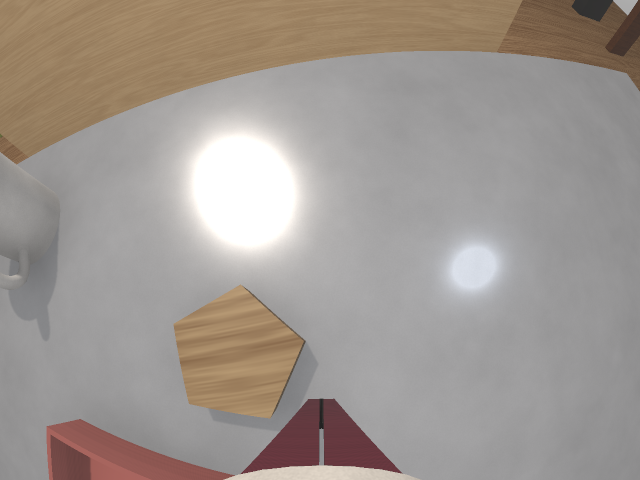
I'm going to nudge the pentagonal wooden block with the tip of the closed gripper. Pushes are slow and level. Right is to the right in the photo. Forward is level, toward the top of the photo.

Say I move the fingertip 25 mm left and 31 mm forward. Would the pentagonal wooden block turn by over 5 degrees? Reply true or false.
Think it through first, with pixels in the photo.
The push goes from (321, 401) to (274, 343).
In the photo, it goes mostly up.
The center of mass is at (238, 354).
The push's line passes right of the center of mass.
Pushing up, right of the center of mass, turns it counterclockwise.
Answer: true

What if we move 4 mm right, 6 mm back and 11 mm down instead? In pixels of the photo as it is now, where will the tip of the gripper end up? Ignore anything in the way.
(329, 407)

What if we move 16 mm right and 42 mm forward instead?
(350, 322)

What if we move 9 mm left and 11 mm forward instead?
(303, 382)

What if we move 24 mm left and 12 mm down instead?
(278, 396)

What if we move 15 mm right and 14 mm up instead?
(353, 406)

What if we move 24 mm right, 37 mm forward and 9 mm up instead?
(370, 332)
